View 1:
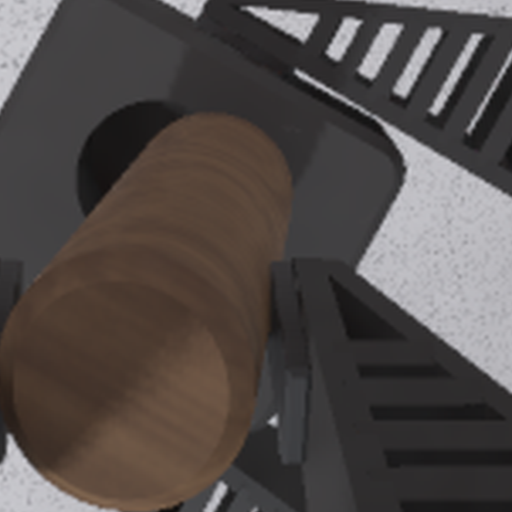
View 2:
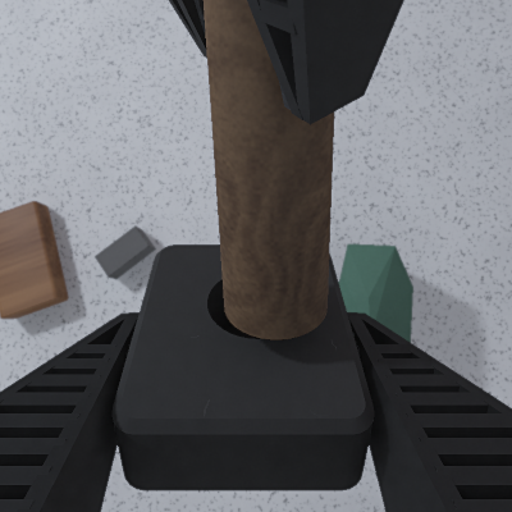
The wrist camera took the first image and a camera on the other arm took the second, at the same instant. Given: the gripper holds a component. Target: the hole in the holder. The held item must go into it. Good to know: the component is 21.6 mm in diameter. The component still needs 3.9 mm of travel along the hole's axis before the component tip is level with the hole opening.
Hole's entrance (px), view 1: (155,180)
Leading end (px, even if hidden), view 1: (214,188)
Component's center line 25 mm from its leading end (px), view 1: (191,238)
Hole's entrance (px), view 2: (256,301)
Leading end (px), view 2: (275,311)
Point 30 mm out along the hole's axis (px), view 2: (258,186)
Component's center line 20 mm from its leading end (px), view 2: (274,228)
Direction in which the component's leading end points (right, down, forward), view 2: [0.04, 0.92, 0.38]
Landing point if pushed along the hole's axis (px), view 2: (274,325)
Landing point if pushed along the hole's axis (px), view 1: (214,182)

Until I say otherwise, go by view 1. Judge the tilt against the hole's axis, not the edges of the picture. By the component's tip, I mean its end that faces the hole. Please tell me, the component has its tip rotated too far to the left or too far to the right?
Too far to the right.

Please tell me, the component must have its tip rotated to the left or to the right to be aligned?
To the left.

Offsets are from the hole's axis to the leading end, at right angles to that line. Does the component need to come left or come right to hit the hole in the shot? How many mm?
Left, 8.3 mm

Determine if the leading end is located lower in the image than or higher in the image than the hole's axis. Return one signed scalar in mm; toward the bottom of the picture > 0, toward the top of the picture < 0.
0.2
